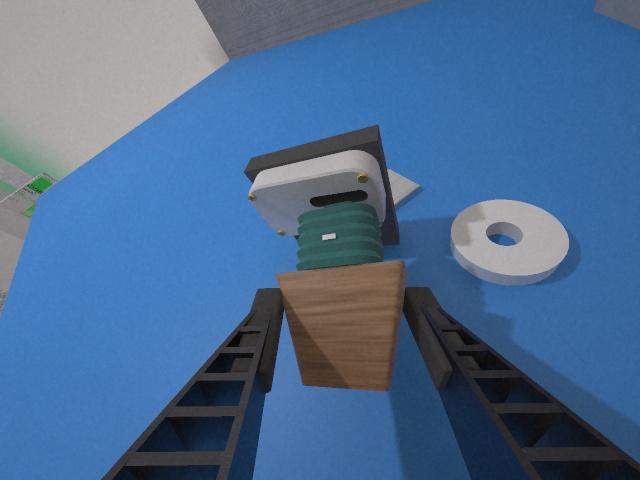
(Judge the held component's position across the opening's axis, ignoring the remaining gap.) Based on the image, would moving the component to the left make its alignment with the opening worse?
No
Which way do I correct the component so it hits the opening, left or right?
left
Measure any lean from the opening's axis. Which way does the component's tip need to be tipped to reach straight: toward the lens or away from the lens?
Away from the lens, by 11°.
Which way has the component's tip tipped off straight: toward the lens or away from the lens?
Toward the lens, by 11°.
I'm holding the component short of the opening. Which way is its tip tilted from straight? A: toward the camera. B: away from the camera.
A
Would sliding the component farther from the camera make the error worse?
Yes
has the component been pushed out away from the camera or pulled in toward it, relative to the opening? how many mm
pushed out away from the camera, 2.7 mm
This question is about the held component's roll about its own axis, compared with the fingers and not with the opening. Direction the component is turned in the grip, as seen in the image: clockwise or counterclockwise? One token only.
counterclockwise
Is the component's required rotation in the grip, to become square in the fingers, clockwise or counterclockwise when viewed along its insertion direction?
Clockwise
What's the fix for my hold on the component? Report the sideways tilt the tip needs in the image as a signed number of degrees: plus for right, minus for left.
11°
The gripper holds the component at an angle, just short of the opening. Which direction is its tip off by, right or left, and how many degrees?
Left, 11 degrees
